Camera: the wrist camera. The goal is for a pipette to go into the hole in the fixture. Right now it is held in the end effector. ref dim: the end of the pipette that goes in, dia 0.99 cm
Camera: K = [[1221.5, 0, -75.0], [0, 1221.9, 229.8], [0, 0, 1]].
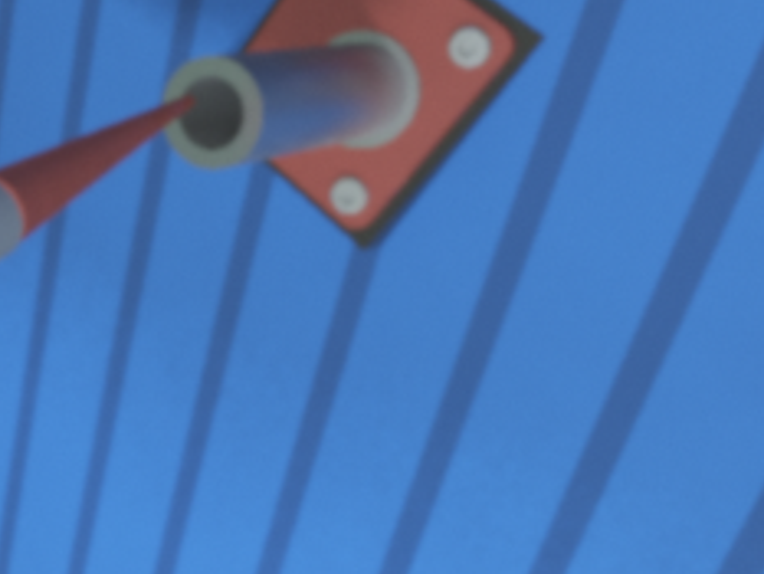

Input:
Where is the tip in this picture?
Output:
(188, 100)

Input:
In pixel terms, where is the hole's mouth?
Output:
(210, 113)

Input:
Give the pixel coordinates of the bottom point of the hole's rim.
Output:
(215, 150)

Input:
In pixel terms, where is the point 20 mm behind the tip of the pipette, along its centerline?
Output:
(122, 138)

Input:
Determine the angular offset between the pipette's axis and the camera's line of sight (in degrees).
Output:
32

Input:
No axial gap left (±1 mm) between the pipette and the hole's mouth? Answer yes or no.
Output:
Yes

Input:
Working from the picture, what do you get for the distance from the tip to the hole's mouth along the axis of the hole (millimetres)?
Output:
0.4

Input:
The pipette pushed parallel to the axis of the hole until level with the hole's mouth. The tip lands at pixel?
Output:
(190, 100)

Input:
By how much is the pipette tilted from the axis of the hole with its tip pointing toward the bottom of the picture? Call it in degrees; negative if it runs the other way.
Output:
-12

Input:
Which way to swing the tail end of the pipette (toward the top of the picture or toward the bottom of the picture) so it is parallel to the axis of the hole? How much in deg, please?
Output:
12° up

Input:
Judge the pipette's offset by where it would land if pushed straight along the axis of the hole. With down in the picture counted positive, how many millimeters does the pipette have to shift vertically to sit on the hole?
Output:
2.4 mm

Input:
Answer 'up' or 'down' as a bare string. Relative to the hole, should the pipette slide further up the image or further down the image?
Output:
down

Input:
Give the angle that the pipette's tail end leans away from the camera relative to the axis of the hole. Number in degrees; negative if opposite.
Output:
-1

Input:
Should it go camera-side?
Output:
Yes.
